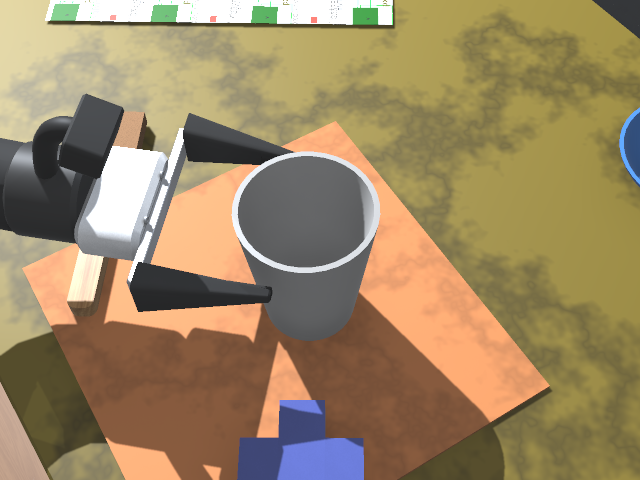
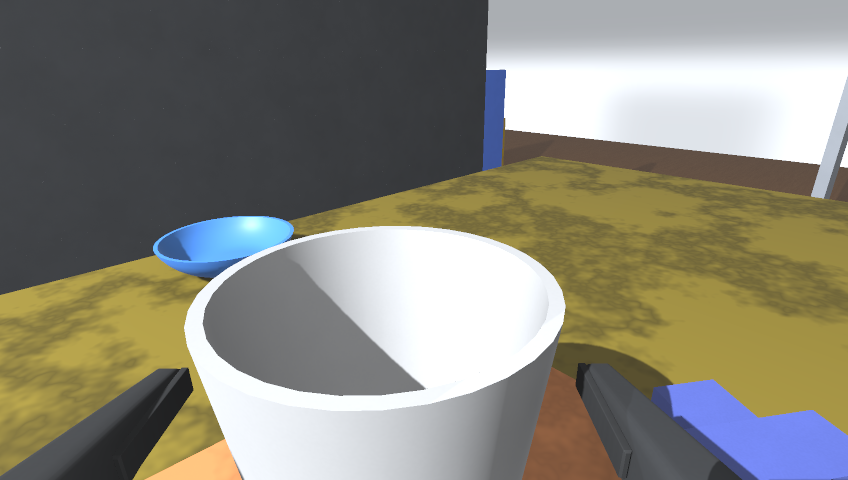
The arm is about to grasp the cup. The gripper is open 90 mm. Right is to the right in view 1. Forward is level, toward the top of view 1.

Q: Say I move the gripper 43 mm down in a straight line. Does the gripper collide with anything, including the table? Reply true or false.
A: false
